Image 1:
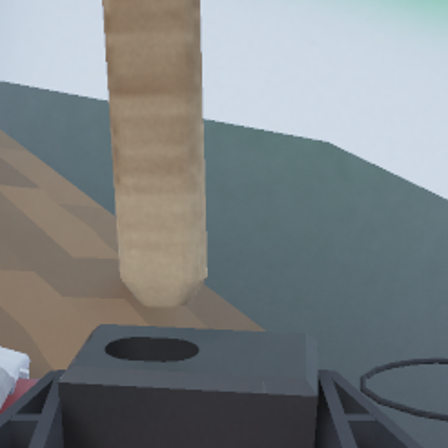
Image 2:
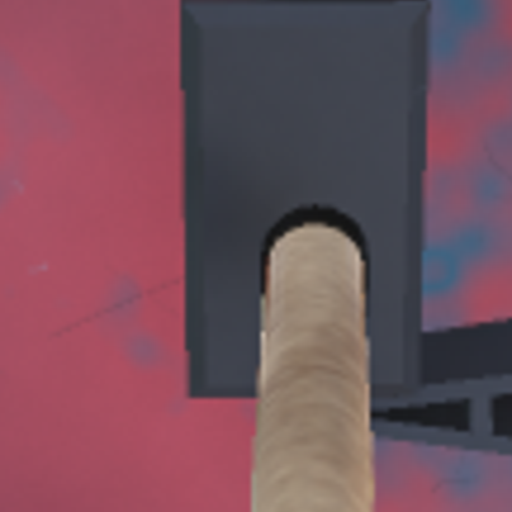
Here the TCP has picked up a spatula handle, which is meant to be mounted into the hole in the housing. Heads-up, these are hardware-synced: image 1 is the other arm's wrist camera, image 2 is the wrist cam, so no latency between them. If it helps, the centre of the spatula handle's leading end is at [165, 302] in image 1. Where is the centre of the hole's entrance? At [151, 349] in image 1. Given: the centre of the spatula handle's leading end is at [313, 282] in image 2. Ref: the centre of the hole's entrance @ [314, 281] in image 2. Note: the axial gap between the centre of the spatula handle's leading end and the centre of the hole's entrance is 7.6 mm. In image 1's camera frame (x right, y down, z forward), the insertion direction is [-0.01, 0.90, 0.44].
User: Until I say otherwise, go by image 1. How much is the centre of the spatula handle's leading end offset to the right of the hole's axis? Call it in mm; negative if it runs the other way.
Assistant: 2.1

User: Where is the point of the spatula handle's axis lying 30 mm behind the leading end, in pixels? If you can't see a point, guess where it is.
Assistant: [155, 93]

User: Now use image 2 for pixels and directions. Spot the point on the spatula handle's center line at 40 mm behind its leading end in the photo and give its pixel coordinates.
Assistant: [312, 443]

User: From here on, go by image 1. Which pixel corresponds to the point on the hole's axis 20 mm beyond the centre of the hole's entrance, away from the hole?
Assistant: [149, 221]

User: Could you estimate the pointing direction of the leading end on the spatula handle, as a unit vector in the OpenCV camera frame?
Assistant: [0.03, 0.92, 0.39]

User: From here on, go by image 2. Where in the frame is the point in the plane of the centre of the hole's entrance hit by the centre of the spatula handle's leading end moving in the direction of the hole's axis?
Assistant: [309, 260]

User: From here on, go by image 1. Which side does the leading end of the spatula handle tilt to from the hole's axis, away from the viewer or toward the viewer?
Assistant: toward

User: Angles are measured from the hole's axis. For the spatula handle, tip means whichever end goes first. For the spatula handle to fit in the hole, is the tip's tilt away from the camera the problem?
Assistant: No

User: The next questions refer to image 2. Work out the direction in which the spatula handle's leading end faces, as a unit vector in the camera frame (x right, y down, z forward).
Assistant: [0.01, -0.49, 0.87]

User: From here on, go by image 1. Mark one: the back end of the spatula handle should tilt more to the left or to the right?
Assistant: right

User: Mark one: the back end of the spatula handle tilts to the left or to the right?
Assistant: left

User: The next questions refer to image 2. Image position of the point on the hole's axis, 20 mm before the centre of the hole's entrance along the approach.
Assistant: [325, 342]

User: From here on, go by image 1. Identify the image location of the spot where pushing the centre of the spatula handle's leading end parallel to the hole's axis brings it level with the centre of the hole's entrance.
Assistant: [165, 348]

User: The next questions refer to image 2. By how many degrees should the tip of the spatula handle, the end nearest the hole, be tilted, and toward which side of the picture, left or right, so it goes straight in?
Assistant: 3.4° to the left
